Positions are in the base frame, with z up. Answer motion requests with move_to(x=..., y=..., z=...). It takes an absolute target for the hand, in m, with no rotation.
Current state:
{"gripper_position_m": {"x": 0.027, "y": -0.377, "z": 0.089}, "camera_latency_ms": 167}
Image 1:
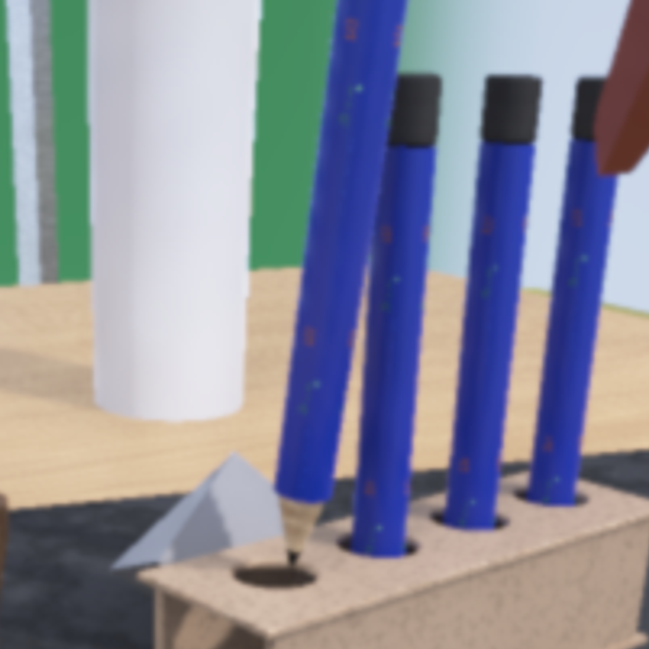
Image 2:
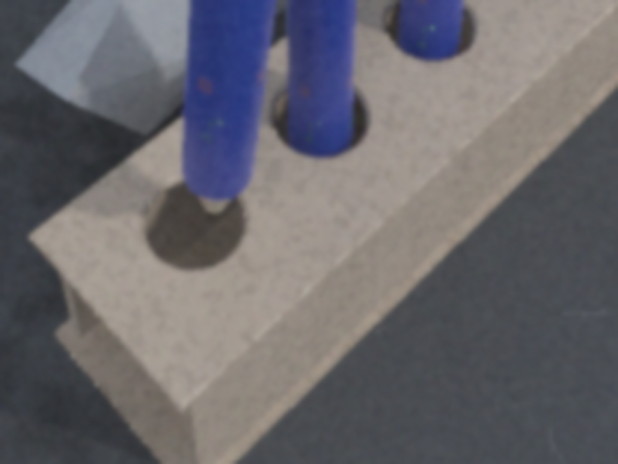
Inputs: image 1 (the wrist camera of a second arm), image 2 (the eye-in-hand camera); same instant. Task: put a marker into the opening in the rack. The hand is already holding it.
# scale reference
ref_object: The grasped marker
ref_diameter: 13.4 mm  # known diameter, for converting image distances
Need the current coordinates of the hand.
{"x": 0.027, "y": -0.377, "z": 0.089}
